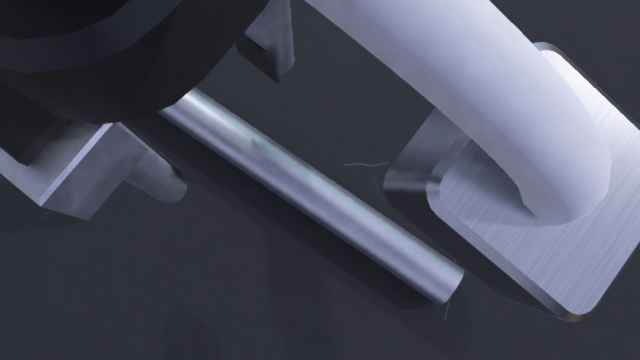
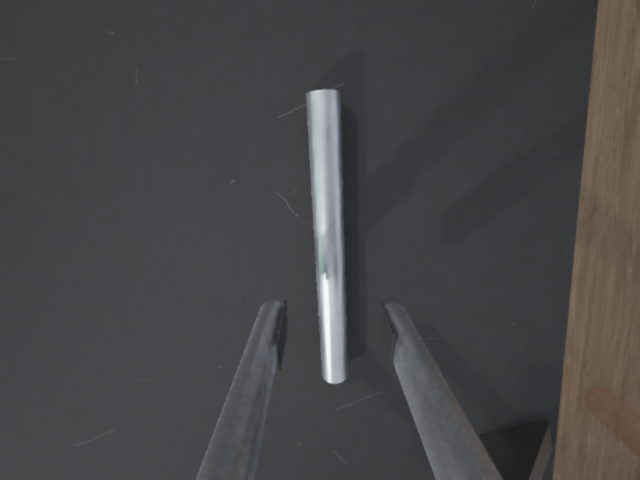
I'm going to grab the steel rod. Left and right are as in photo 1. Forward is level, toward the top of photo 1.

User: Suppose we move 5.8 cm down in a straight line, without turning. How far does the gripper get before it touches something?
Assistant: About 3.8 cm
